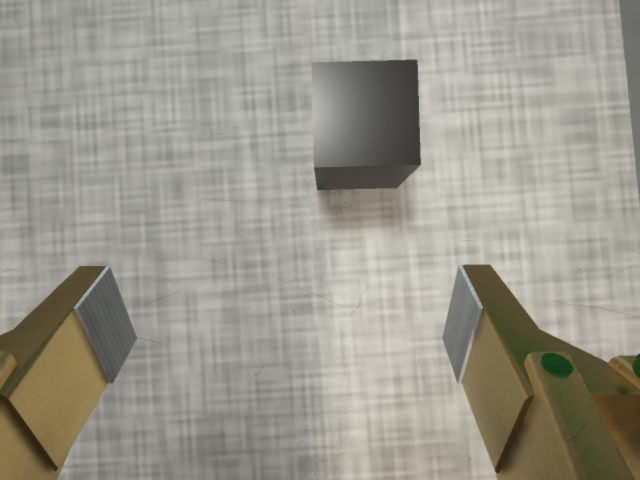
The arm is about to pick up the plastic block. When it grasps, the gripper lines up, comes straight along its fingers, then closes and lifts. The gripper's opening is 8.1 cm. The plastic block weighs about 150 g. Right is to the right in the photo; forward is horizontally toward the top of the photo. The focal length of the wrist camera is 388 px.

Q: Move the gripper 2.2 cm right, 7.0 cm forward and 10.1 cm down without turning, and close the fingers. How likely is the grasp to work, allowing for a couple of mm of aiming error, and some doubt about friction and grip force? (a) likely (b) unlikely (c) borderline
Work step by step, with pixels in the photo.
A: Open fingertips: (271, 144) and (428, 142)
Their height above the table: 5.1 cm
Way in: clear.
The fingers overlap it by 1.9 cm from their tips.
Width at the pads: 5.1 cm
Once gripped, the pads press on it head-on.
Weight: about 150 g
Center of mass: (360, 134)
The pads can hold that.
Answer: a

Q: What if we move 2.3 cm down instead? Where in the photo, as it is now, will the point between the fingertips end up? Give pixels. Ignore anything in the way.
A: (293, 294)

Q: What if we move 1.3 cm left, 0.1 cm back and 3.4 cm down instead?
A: (258, 295)

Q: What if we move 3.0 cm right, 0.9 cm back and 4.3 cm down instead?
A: (381, 315)

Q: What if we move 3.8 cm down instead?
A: (298, 290)
